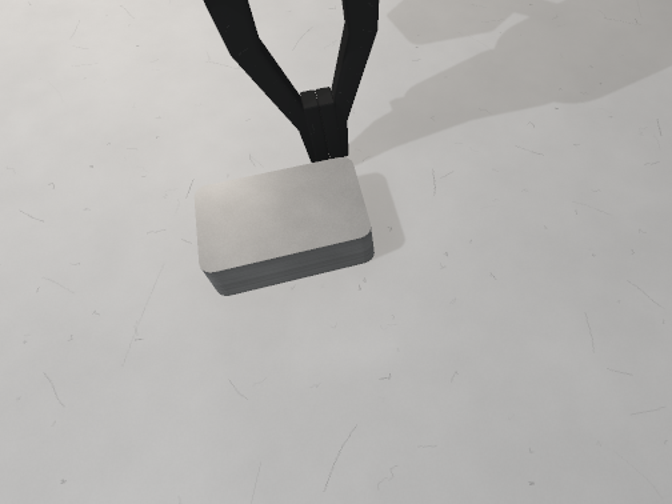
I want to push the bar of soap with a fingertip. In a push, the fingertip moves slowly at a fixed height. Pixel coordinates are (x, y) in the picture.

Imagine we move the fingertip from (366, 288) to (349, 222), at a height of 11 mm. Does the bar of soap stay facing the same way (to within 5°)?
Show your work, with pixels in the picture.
In the picture, it goes mostly up.
The center of mass is at (286, 224).
The push's line passes right of the center of mass.
Pushing up, right of the center of mass, turns it counterclockwise.
Answer: No
